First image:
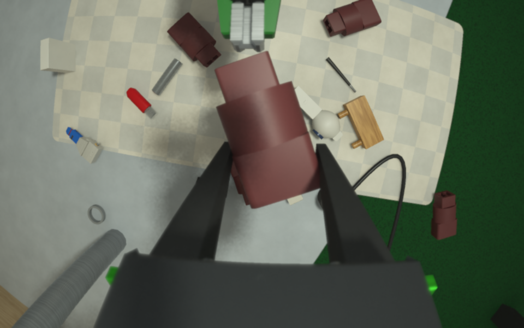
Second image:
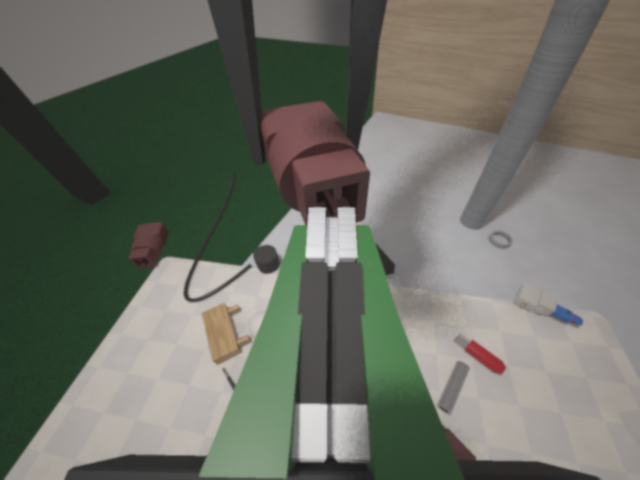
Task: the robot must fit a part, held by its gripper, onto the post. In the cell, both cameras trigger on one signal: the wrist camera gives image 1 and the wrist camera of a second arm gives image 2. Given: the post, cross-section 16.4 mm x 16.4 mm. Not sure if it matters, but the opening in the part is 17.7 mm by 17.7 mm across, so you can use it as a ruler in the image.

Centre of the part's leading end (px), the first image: (242, 62)
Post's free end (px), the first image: (247, 48)
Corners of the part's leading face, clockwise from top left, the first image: (213, 69), (268, 50), (268, 57), (222, 73)
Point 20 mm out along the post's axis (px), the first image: (246, 86)
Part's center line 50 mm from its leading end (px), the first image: (274, 153)
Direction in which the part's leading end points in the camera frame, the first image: [-0.32, -0.92, -0.21]
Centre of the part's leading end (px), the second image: (337, 204)
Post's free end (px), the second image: (331, 217)
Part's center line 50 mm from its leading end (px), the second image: (305, 147)
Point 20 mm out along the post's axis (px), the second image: (331, 181)
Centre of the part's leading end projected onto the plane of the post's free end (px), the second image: (337, 219)
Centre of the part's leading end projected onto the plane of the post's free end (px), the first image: (243, 49)
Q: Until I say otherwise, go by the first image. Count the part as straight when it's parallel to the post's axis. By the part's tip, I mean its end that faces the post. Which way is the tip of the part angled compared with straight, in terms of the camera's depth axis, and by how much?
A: Toward the camera, 7°
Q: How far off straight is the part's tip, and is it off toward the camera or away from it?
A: 7°, toward the camera
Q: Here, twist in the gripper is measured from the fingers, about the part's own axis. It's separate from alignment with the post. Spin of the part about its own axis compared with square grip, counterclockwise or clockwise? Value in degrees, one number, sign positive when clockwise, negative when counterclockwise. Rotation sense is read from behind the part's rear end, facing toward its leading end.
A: +2
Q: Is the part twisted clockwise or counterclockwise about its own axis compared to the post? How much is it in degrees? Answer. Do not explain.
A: Counterclockwise, 1°
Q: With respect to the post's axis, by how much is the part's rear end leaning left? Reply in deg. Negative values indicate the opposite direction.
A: -20
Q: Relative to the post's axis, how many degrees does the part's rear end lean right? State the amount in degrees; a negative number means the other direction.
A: +20
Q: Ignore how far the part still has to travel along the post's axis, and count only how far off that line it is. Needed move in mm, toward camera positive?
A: 1.0 mm
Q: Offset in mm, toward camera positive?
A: -1.0 mm
